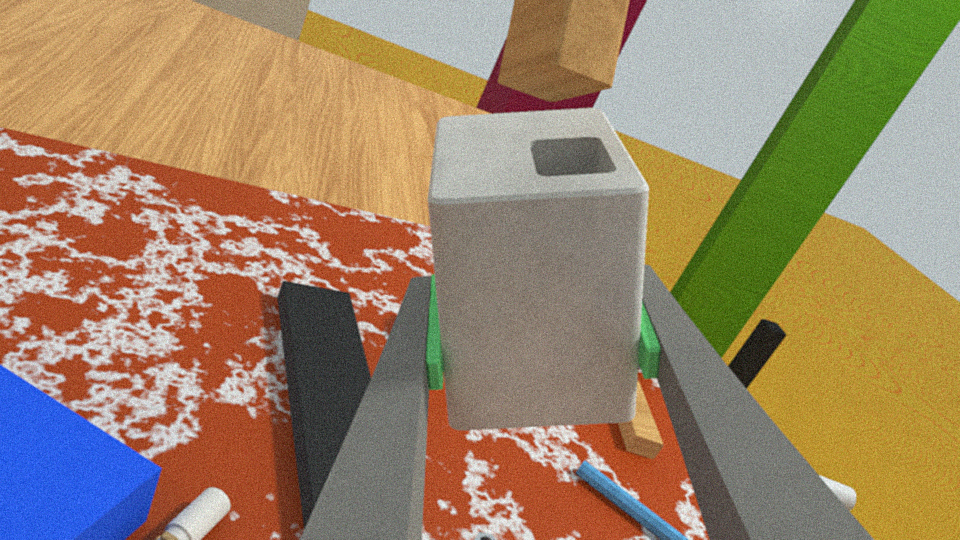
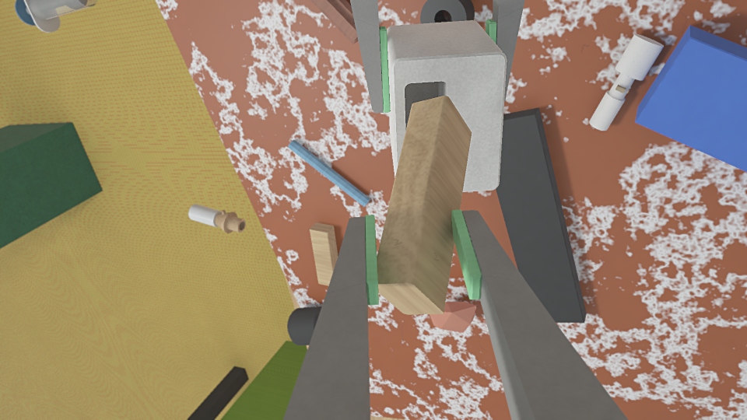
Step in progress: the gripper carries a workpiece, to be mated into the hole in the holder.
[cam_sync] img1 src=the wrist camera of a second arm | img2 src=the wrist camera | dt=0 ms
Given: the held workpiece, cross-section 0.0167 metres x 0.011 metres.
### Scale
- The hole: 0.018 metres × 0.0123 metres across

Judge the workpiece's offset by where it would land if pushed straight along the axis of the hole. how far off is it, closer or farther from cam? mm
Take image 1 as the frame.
closer, 2.7 mm

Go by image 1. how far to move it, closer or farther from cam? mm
farther, 2.7 mm

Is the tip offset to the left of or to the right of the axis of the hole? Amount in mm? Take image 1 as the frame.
2.8 mm left

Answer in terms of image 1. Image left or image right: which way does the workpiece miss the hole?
Image left

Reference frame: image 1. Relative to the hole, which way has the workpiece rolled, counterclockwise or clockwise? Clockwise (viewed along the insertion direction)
Counterclockwise

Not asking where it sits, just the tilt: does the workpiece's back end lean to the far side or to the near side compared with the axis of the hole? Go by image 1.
Far side

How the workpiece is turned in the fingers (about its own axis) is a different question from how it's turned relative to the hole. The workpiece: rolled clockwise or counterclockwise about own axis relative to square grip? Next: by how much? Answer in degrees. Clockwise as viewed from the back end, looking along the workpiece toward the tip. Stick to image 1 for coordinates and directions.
29° counterclockwise

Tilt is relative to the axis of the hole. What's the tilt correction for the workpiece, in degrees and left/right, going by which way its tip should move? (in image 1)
11° right

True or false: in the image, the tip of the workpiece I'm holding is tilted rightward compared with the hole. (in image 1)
False

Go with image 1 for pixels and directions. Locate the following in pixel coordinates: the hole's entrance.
(570, 155)

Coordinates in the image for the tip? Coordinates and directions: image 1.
(552, 84)

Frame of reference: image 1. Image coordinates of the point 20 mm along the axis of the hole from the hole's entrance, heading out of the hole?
(571, 27)

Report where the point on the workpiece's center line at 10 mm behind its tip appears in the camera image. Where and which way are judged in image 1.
(565, 20)

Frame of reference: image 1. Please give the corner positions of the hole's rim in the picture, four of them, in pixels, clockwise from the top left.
(528, 140), (599, 136), (618, 172), (537, 176)

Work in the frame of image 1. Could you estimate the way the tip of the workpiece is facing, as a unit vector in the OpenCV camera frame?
[-0.20, 0.98, -0.02]

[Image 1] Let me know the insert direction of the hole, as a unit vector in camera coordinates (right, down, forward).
[0.06, 0.88, 0.47]

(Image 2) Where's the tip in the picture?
(442, 119)

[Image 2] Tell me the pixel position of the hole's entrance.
(426, 112)

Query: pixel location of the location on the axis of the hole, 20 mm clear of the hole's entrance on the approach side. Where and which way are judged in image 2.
(434, 139)

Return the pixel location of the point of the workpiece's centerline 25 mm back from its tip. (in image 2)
(427, 196)

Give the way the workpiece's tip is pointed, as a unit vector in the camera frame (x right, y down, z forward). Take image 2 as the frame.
[0.21, -0.85, 0.49]

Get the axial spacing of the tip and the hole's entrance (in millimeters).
12.2

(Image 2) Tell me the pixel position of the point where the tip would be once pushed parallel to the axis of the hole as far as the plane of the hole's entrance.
(436, 104)

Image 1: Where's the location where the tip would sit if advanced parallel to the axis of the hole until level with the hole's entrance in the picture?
(552, 161)
